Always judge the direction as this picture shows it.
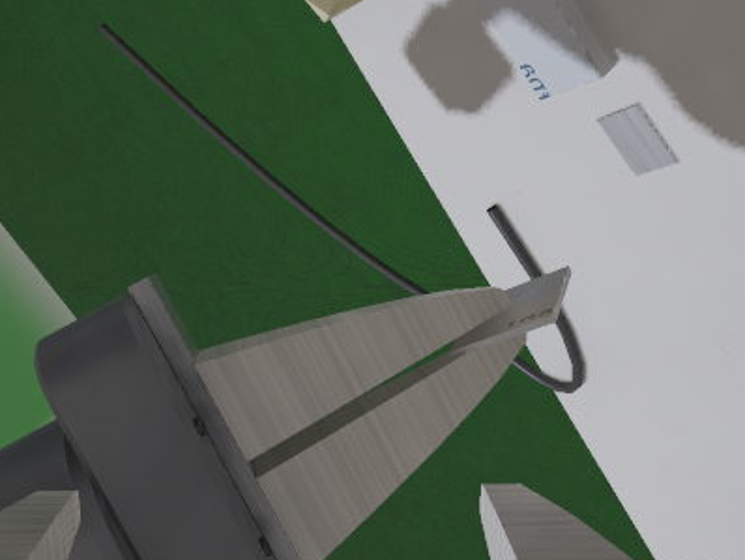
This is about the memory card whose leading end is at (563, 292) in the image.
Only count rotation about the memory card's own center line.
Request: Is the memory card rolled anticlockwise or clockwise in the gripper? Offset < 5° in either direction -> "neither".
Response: Anticlockwise
